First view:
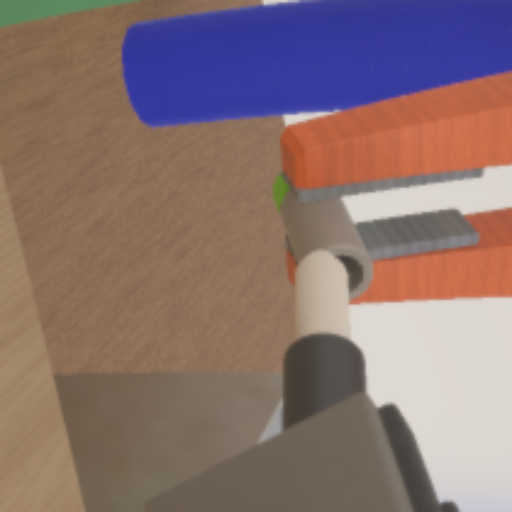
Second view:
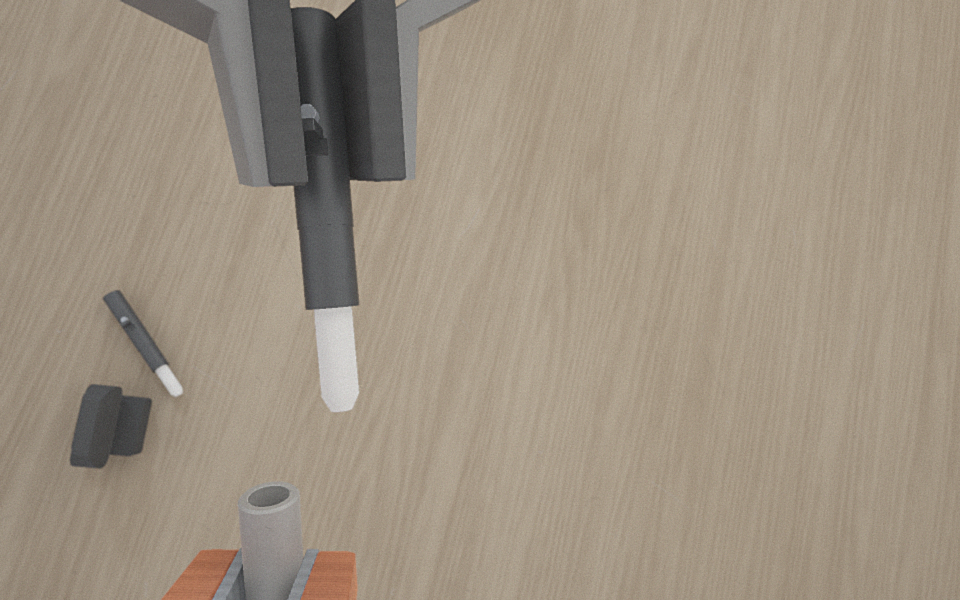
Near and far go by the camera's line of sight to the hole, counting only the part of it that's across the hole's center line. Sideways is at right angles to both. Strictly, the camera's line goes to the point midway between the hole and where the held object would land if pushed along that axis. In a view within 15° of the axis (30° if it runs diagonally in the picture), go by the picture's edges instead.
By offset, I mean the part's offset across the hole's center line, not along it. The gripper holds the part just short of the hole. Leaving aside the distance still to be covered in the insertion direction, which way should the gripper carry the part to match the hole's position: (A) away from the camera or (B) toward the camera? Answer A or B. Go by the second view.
B
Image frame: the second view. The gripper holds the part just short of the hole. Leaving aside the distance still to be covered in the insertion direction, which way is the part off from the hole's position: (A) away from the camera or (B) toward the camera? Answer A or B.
A
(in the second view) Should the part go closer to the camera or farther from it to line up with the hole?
Closer
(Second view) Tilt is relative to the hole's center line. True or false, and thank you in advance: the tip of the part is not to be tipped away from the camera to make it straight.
False
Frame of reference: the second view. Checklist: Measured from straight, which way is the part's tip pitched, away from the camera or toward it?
The tip is pitched 12° toward the camera.
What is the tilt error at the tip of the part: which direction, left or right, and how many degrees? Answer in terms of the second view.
Right, 2°
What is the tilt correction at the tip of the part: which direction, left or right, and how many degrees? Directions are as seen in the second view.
Left, 2°
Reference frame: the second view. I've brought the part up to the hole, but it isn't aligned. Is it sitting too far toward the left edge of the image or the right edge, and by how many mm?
The right edge, 12 mm
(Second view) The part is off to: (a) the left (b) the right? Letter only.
b
